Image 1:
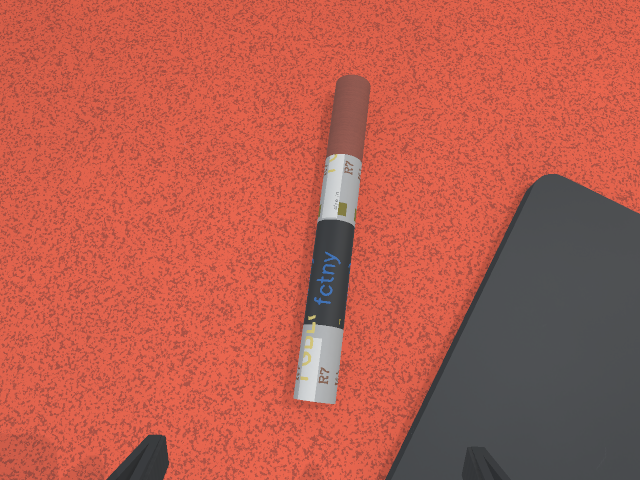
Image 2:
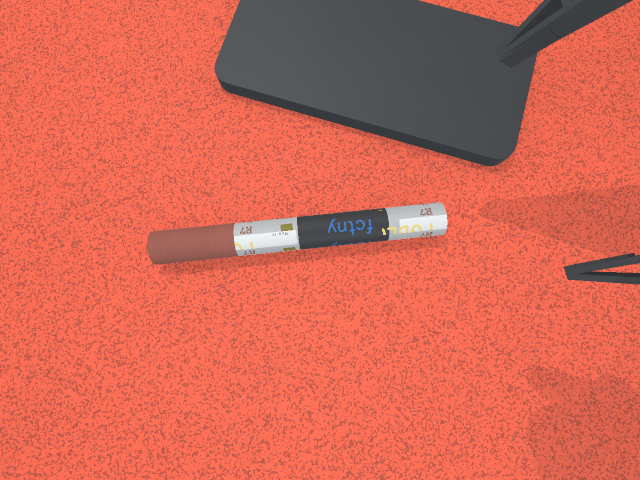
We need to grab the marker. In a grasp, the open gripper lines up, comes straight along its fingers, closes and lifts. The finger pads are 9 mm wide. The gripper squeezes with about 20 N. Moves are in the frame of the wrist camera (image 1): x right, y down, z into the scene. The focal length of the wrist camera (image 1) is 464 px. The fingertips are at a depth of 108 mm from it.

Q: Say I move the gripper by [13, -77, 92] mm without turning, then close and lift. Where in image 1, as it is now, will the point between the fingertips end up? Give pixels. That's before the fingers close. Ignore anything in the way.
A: [347, 177]

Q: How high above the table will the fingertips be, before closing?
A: 10 mm

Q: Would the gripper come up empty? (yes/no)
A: no
